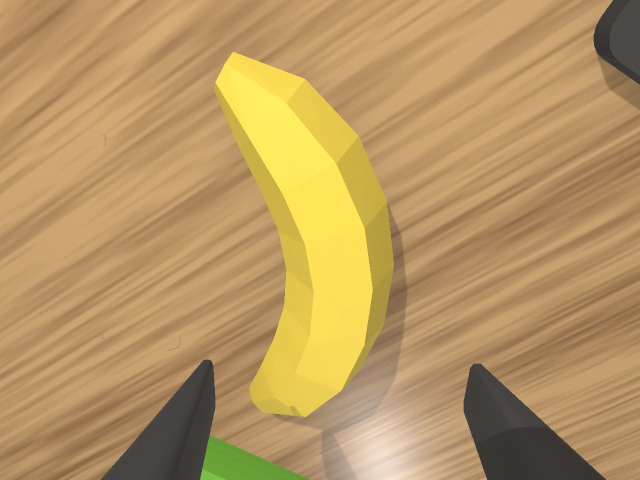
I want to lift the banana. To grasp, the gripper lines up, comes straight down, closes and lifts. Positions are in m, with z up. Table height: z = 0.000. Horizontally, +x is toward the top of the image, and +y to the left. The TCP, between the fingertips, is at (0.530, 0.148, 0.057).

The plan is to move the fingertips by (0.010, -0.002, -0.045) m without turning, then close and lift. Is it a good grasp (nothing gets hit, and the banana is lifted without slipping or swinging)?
Yes.
